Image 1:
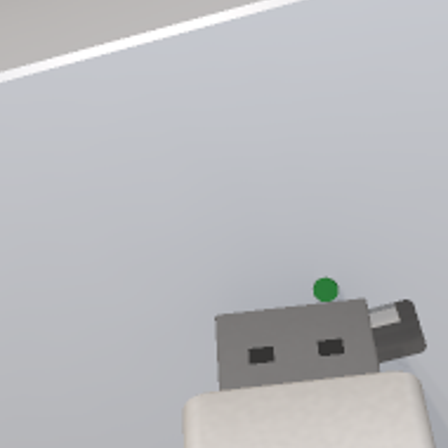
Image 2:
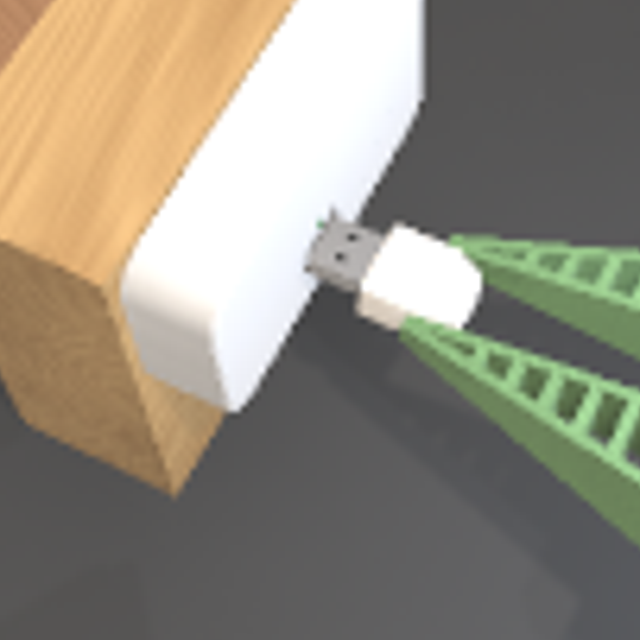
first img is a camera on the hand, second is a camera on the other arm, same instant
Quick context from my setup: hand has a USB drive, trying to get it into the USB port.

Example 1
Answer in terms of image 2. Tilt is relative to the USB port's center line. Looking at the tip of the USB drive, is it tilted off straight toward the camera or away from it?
Toward
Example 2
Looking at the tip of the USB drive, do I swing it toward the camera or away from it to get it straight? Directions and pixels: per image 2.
Away
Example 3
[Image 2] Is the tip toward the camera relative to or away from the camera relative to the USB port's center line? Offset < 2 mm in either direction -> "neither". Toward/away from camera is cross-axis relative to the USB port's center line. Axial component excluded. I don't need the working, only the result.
toward
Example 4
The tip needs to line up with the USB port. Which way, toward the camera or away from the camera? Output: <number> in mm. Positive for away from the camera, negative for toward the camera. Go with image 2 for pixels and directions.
+5
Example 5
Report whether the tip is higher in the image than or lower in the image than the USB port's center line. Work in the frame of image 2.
lower
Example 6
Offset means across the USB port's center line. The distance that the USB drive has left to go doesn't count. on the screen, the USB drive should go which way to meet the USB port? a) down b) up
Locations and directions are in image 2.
b
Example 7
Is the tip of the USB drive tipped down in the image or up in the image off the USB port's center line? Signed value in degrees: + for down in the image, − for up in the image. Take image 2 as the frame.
+0.4
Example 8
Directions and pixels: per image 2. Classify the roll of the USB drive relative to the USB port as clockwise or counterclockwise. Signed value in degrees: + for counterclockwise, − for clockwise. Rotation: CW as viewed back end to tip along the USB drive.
-10.6
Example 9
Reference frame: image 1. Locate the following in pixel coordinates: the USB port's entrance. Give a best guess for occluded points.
(343, 344)
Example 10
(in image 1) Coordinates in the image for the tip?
(292, 328)
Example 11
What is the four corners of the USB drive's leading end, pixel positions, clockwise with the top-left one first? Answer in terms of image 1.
(214, 313), (366, 295), (370, 343), (220, 360)
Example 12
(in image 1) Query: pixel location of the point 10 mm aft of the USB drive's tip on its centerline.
(303, 414)
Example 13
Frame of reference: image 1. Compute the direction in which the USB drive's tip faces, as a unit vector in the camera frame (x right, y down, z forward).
[-0.04, -0.33, 0.94]
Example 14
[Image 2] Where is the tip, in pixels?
(319, 242)
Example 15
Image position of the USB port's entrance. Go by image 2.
(321, 235)
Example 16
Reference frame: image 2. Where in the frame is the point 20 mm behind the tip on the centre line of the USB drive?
(413, 284)
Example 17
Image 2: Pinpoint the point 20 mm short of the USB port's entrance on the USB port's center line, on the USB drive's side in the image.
(414, 276)
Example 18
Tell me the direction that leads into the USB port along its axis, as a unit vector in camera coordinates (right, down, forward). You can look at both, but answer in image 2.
[-0.90, -0.39, 0.21]
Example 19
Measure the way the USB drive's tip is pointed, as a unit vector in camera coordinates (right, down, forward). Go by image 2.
[-0.91, -0.39, 0.16]
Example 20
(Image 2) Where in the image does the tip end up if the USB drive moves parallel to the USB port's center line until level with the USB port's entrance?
(312, 239)
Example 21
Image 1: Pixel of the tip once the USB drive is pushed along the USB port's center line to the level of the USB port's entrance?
(292, 317)
